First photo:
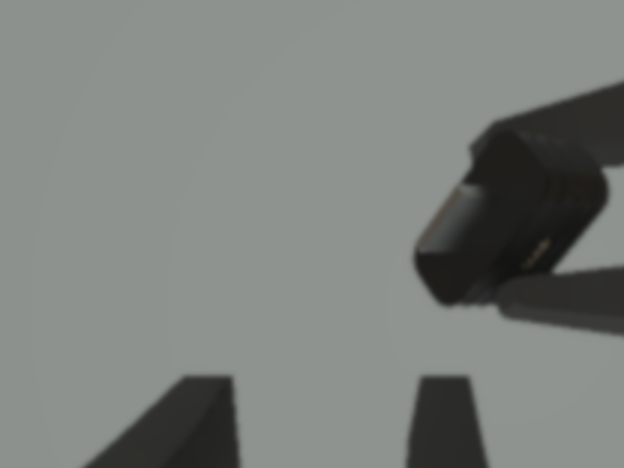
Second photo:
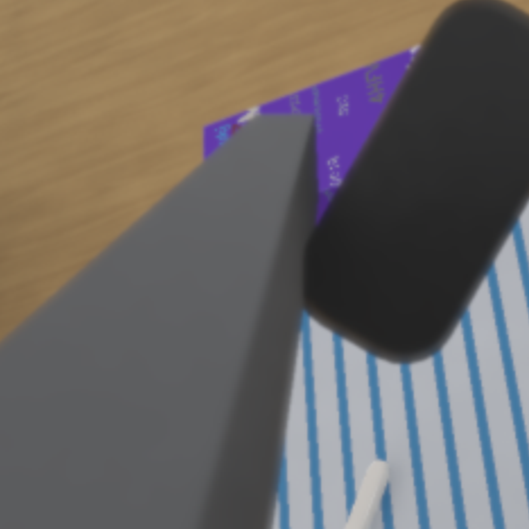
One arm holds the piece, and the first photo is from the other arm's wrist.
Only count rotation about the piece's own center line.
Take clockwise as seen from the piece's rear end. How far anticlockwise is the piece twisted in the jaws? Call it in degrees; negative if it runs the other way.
-30
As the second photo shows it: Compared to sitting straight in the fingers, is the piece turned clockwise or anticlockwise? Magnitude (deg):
clockwise, 30°
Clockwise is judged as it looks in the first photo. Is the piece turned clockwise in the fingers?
no
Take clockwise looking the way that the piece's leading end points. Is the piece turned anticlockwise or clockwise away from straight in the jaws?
clockwise
